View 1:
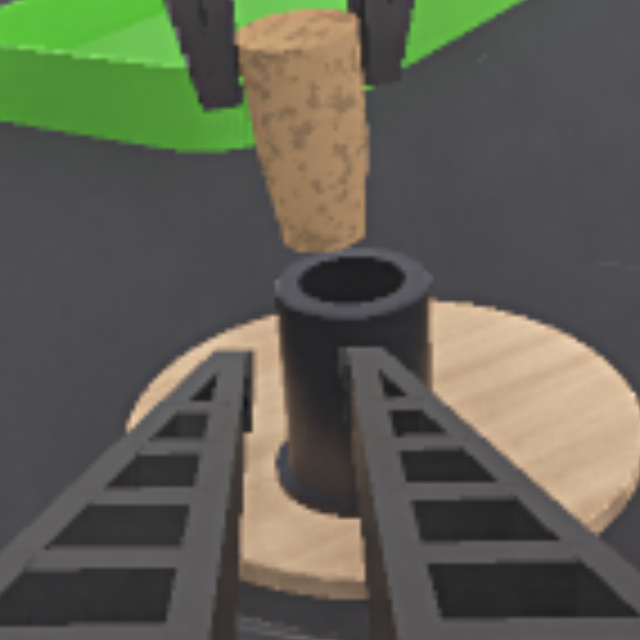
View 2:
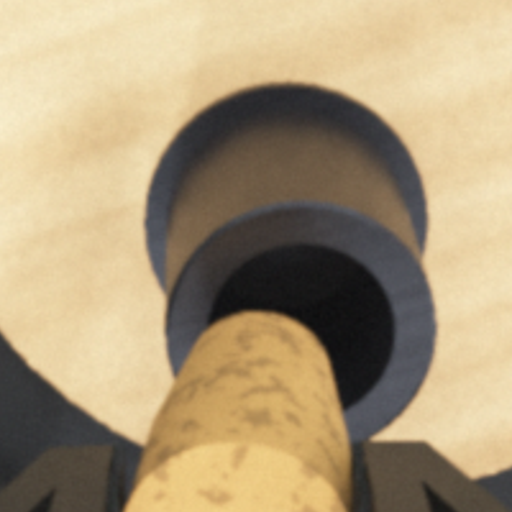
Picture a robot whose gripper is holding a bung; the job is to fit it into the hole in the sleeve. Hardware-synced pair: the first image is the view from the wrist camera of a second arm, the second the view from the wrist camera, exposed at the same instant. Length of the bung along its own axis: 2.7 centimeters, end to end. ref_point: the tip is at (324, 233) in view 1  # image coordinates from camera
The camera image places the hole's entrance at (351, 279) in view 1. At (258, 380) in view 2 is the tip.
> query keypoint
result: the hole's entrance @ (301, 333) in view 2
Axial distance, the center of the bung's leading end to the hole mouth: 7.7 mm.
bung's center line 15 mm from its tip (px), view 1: (309, 126)
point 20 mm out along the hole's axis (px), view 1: (343, 137)
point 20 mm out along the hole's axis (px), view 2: (314, 431)
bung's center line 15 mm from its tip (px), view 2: (247, 466)
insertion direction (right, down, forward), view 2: [0.00, -0.36, 0.93]
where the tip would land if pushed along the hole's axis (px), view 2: (255, 345)
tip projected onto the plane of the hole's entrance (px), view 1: (328, 286)

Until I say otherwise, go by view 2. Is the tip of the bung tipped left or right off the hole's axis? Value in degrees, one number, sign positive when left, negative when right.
-5

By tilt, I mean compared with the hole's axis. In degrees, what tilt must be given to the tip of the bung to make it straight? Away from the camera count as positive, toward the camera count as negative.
+2°

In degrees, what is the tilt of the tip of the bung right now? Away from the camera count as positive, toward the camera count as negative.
-2°

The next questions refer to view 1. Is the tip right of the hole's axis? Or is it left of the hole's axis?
left

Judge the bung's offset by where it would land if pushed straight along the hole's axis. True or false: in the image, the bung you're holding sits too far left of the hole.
True
